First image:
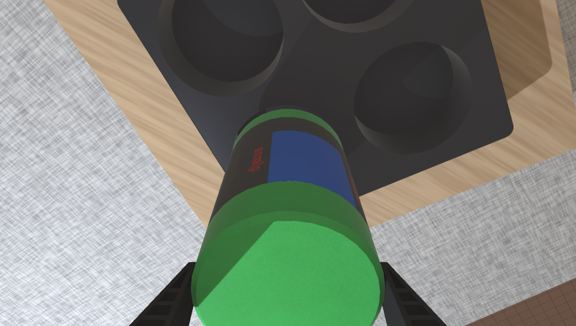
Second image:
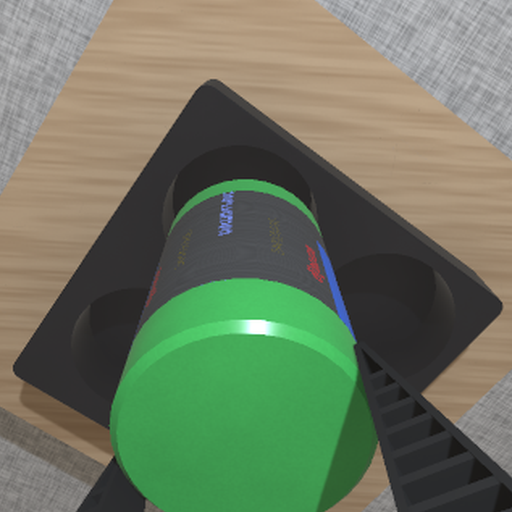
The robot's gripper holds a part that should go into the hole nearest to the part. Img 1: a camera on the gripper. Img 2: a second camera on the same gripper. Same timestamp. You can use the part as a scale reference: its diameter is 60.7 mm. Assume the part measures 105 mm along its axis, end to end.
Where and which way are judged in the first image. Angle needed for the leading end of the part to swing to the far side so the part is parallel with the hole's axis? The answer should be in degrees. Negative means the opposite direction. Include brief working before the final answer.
If it were straight, the part would be seen about 27° from end-on
It's seen about 24° from end-on
Its back end leans 27 - 24 = 3° to the near side, so its leading end points to the far side
So: -3

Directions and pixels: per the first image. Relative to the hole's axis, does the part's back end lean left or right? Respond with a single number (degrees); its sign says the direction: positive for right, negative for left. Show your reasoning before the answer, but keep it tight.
Leading end at (288, 161)
50 mm back along its center line: (288, 208)
If it were straight, that would be at (287, 213)
The difference has a component of 0.1 px right
At about 2.31 px/mm, that's 0.1 / 2.31 = 0.0 mm
Its back end leans asin(0.0 / 50) = 0° that way
So: 0

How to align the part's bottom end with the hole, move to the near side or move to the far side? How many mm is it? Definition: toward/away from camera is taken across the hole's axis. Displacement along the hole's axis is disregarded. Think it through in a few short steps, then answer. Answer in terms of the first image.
The first image: leading end at (288, 161), hole at (287, 157)
The second image: leading end at (244, 253), hole at (239, 223)
Let g be the gap along the axis, d the offset away from the first image's camera, and s the offset to the right in the first image
s ≈ 0.5 mm
In the first image it looks 2.5 mm out along the axis: 0.44 g + 0.9 d = 2.5
In the second image it looks 11.4 mm out along the axis: 0.31 g - 0.79 d + 0.53 s = 11.4
Solving: g = 19.1 mm, d = -6.6 mm
So: 6.6 mm to the far side
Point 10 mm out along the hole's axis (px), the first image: (287, 165)
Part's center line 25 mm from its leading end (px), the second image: (244, 281)
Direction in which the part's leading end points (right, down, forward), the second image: [0.00, -0.41, 0.91]
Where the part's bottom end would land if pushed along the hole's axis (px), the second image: (246, 236)
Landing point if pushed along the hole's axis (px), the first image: (288, 146)

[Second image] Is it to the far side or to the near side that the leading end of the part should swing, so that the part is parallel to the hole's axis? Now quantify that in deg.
3 deg to the far side

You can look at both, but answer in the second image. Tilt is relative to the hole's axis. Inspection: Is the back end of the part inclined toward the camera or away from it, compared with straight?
The back end is inclined 3° away from the camera.
